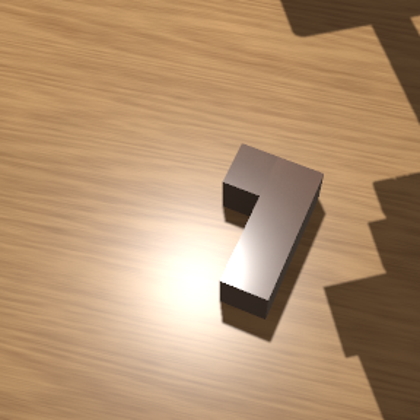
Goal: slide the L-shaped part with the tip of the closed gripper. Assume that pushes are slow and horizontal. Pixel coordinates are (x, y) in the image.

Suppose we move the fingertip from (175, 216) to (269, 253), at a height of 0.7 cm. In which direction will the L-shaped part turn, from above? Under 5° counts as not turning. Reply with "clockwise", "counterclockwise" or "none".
counterclockwise

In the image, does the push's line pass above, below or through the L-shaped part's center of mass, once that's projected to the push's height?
Below it

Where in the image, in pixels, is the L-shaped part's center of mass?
(267, 225)

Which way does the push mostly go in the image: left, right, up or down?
right
